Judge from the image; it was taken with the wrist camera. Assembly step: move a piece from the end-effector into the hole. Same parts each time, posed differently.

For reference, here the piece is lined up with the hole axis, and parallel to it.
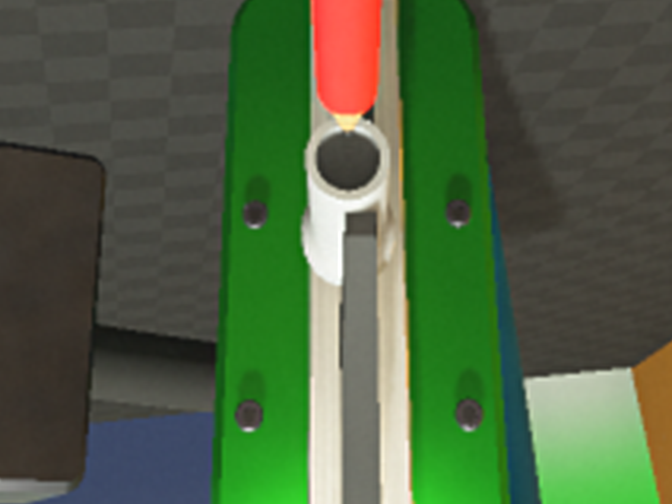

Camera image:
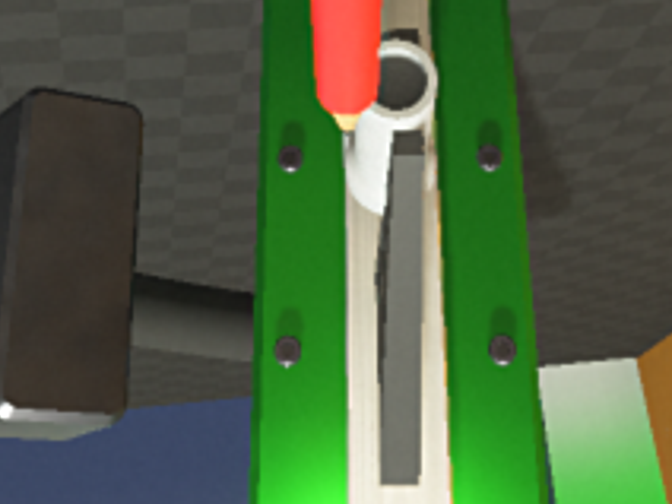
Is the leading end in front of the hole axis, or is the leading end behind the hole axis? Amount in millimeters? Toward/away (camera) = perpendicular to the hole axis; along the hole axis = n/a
in front, 11 mm

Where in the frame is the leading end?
(347, 133)

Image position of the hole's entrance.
(396, 79)

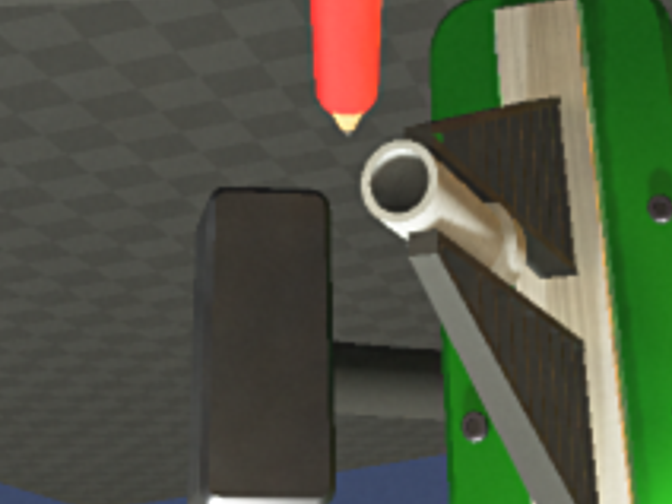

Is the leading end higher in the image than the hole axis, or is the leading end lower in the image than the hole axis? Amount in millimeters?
0 mm

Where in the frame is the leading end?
(347, 133)

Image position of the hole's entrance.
(399, 181)
